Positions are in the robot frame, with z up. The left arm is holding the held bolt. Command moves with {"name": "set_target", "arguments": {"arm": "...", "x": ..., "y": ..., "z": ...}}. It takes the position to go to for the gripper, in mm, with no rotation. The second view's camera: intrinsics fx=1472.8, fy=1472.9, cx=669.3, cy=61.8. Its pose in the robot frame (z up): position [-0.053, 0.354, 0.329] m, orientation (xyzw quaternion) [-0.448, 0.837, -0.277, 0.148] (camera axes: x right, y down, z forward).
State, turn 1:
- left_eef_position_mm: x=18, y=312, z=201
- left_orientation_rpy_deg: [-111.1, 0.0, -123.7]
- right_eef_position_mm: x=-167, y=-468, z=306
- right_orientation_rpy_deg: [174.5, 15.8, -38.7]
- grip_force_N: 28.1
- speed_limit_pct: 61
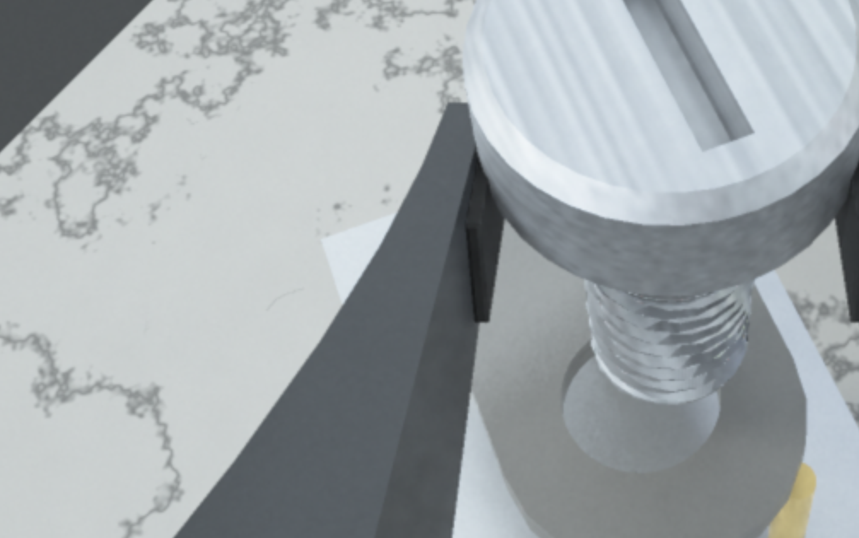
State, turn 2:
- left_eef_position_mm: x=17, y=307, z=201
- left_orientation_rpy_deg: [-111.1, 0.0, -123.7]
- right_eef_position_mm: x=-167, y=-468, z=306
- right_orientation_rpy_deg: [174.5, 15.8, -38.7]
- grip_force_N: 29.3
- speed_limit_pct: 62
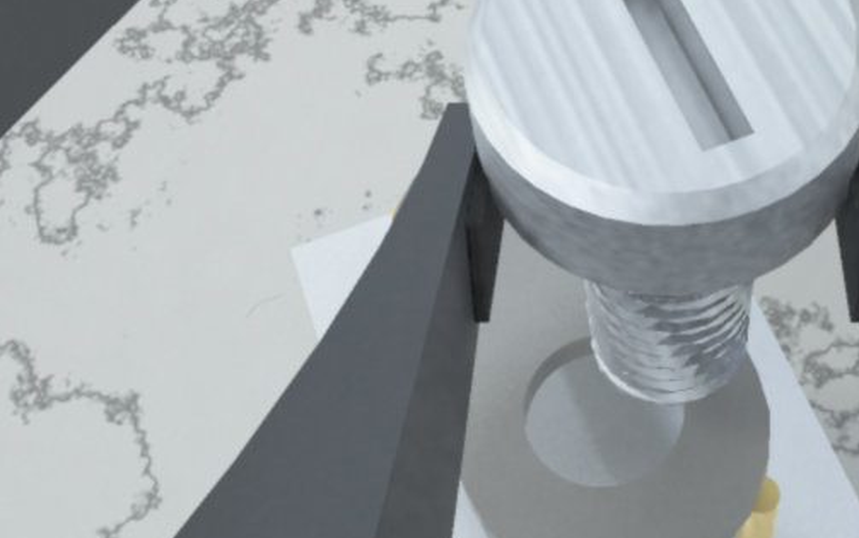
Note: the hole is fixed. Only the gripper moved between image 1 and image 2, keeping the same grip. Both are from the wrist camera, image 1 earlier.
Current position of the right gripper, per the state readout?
x=-167, y=-468, z=306
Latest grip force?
29.3 N
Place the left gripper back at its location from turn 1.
{"name": "set_target", "arguments": {"arm": "left", "x": 18, "y": 312, "z": 201}}
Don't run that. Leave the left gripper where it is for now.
{"name": "set_target", "arguments": {"arm": "left", "x": 17, "y": 307, "z": 201}}
